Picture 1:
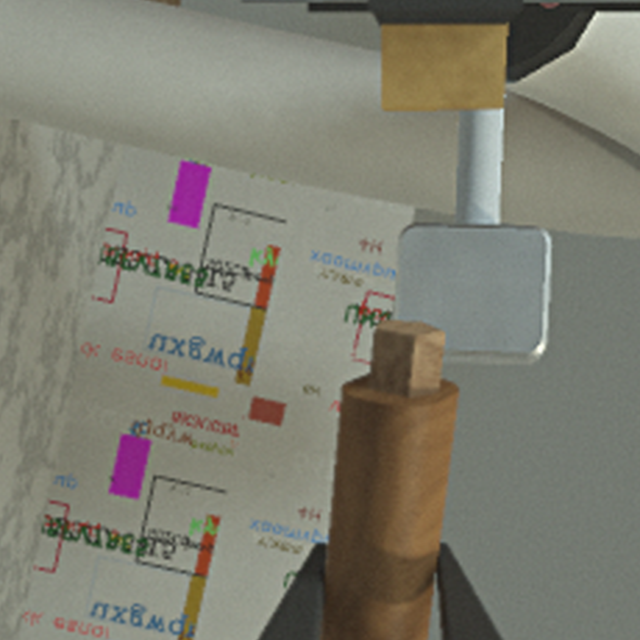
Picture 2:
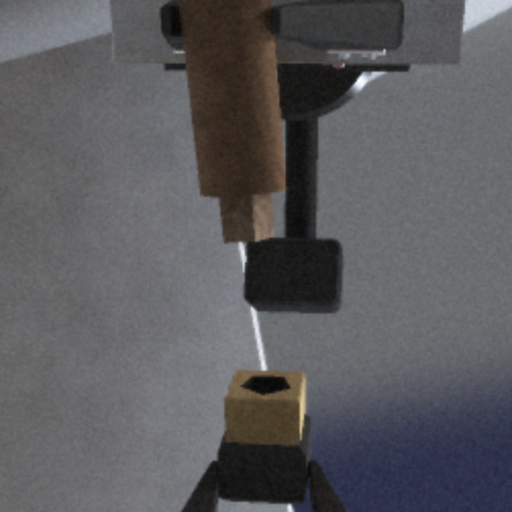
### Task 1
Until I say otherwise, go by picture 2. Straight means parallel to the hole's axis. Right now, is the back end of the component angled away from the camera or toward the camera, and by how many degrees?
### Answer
Away from the camera, 6 degrees
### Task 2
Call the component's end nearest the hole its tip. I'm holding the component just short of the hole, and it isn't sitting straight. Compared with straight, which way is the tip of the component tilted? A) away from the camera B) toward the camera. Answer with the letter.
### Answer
B
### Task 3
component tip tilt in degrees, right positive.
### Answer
5
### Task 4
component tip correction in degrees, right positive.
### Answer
-5
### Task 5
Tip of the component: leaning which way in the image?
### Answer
Right
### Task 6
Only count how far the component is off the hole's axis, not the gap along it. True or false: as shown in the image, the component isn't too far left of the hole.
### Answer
False
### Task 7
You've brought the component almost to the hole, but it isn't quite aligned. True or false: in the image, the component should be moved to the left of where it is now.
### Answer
False
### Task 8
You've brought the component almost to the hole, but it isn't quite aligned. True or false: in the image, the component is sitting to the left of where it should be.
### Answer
True
